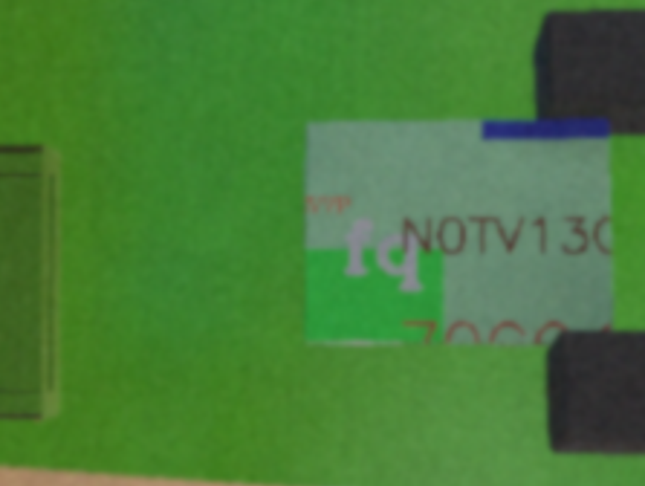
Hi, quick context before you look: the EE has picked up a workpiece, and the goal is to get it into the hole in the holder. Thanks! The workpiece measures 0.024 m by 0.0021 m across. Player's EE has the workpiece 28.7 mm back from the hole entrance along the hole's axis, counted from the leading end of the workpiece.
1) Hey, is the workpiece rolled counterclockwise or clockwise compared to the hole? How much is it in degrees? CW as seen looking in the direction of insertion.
Clockwise, 8°
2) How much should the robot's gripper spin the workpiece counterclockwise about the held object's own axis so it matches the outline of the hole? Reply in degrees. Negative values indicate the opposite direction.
8
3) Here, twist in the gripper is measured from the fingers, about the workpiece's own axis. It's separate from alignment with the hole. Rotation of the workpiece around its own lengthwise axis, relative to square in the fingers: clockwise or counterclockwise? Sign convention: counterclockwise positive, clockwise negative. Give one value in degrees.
8
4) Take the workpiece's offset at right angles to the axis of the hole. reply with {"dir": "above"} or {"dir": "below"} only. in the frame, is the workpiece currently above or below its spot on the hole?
{"dir": "above"}
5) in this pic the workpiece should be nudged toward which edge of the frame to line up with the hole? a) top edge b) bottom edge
b
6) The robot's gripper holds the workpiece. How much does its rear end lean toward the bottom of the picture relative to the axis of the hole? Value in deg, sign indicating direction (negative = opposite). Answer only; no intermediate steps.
0
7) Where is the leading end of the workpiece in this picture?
(305, 232)
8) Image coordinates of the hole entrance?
(51, 282)
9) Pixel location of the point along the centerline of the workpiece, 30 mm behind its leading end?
(589, 231)
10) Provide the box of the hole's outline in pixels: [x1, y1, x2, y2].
[47, 173, 54, 392]
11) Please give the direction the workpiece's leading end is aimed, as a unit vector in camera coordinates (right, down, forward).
[-0.99, -0.01, 0.12]
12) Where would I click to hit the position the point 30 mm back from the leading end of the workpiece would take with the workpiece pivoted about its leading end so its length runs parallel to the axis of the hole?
(589, 231)
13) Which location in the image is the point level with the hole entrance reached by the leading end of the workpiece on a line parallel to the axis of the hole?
(46, 232)
